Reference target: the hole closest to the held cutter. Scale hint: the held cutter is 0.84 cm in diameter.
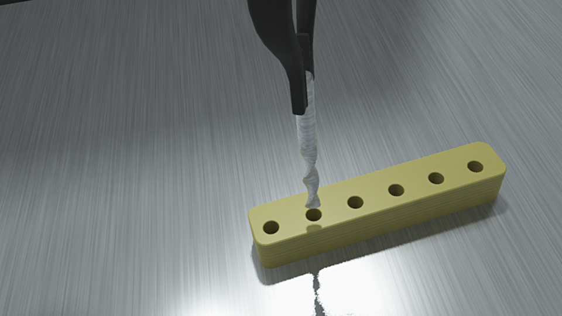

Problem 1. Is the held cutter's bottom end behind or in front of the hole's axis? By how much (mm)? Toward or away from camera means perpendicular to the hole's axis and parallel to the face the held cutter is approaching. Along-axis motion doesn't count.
in front, 3.0 mm

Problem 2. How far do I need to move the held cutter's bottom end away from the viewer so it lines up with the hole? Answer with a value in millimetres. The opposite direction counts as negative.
3.0

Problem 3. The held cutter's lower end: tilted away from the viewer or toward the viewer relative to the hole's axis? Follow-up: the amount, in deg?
0 deg

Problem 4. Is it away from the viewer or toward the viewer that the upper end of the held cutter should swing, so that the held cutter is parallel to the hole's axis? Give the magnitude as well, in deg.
0 deg
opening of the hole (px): x=313, y=214
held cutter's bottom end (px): x=312, y=205
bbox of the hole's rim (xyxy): [305, 208, 321, 221]
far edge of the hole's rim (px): x=313, y=208
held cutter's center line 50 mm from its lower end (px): x=307, y=137
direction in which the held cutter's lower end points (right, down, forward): [0.09, 0.67, 0.73]
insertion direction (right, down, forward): [0.09, 0.67, 0.73]
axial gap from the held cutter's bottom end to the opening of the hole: 11.7 mm
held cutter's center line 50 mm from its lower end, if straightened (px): x=307, y=137
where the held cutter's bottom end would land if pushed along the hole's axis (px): x=313, y=219
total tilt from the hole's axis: 0 deg
